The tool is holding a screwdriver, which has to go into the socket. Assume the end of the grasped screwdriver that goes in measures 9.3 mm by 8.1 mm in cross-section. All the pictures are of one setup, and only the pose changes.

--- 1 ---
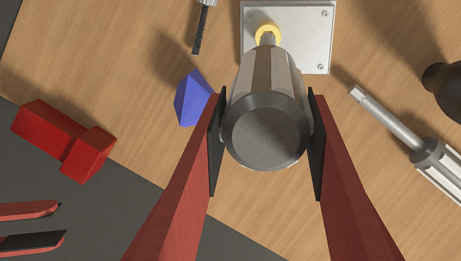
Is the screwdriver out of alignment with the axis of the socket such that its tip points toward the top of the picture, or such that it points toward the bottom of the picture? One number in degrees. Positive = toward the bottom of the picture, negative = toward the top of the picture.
0

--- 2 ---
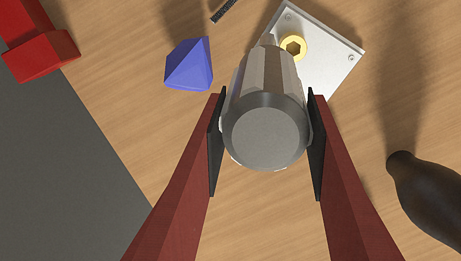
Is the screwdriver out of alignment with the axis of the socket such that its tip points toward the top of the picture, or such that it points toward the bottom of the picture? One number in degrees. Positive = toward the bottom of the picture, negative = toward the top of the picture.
0

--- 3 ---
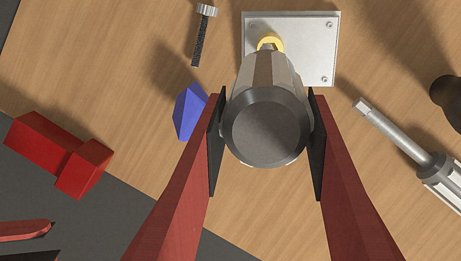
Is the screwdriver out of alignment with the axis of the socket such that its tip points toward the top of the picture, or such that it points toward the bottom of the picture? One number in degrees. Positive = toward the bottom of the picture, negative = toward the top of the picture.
3

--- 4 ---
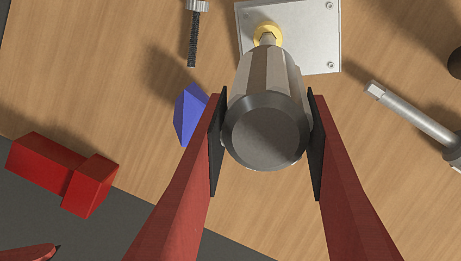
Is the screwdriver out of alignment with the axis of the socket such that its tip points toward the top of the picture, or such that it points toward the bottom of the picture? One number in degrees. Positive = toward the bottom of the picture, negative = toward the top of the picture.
0

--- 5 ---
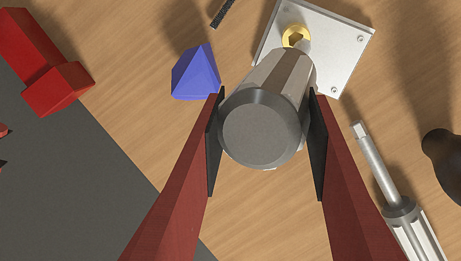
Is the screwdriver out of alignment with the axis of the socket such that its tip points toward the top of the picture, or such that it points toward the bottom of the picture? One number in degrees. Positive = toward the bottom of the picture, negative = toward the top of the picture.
0

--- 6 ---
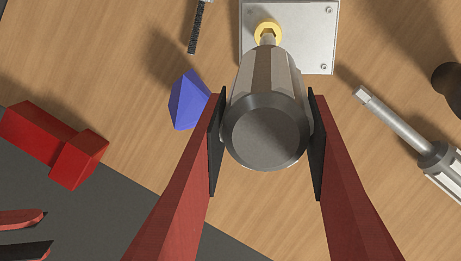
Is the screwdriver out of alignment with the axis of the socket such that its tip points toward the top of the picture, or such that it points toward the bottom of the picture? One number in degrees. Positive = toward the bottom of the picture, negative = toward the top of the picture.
0

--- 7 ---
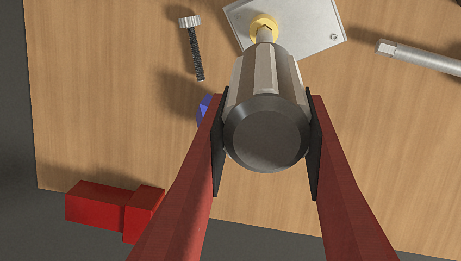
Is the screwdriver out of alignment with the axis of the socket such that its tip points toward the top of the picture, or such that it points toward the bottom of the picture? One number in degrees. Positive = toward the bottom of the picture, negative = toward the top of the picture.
0

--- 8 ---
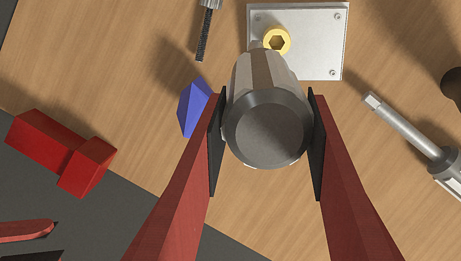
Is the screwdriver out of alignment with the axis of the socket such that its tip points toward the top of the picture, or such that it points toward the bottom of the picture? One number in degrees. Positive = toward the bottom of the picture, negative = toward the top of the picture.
2
